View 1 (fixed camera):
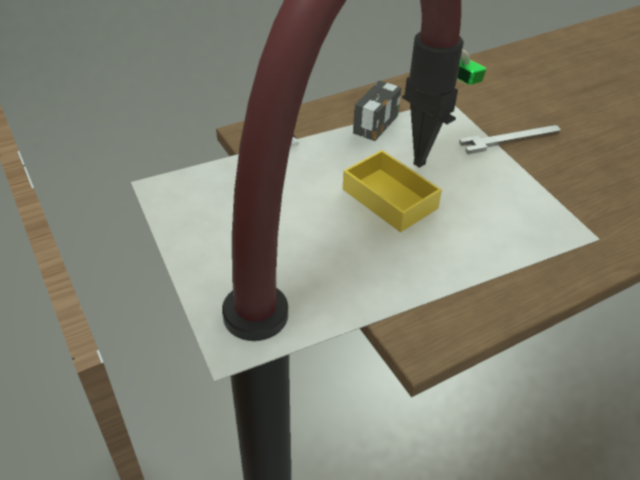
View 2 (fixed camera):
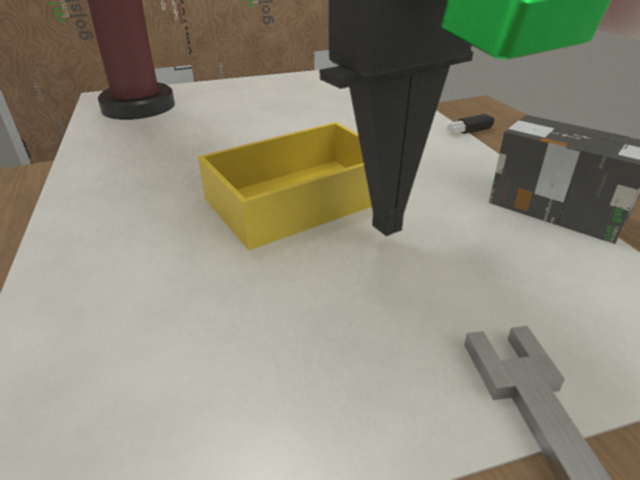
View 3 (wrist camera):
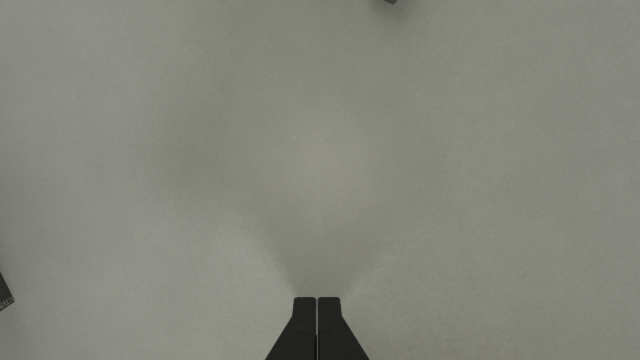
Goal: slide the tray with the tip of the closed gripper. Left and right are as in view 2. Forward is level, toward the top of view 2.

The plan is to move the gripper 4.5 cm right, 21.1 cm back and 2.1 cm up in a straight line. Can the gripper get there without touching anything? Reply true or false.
true
